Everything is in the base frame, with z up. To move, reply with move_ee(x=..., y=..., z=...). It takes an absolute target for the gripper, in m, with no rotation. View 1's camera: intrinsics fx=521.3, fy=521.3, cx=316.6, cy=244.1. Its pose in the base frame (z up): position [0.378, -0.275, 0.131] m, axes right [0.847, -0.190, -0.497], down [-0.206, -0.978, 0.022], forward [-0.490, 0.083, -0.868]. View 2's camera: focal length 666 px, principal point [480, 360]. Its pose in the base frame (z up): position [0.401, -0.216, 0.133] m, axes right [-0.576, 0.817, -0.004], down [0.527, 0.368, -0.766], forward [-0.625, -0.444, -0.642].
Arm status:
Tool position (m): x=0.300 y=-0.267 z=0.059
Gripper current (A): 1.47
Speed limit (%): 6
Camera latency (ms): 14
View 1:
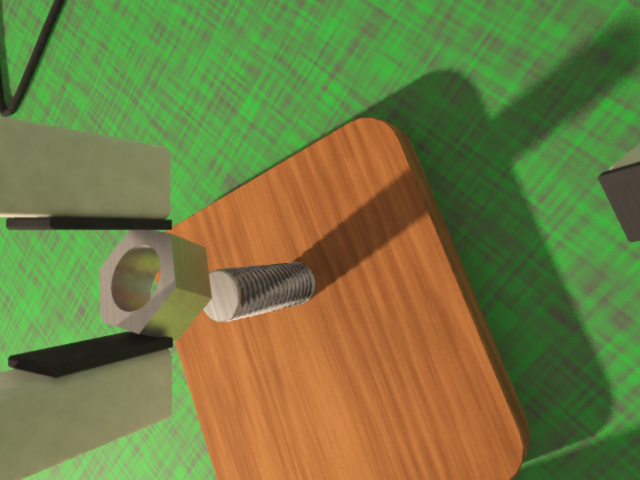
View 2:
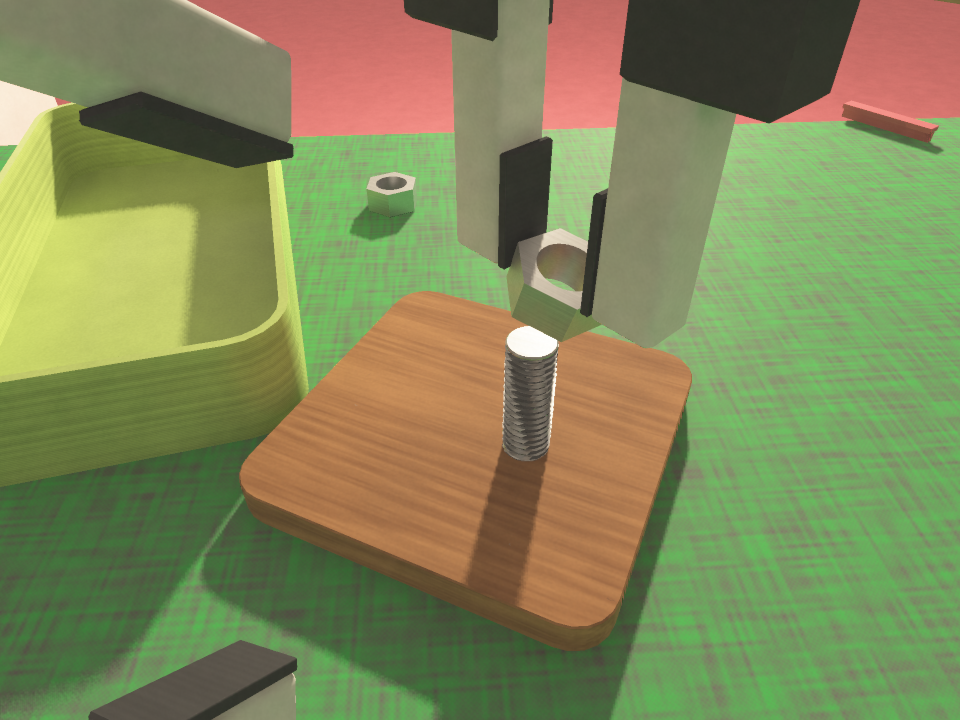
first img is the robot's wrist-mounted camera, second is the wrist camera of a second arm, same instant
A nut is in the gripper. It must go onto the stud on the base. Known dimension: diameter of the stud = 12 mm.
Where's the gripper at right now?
x=0.300 y=-0.267 z=0.059
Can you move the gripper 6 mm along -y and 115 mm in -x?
move_ee(x=0.185, y=-0.273, z=0.059)
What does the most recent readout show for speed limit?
6%
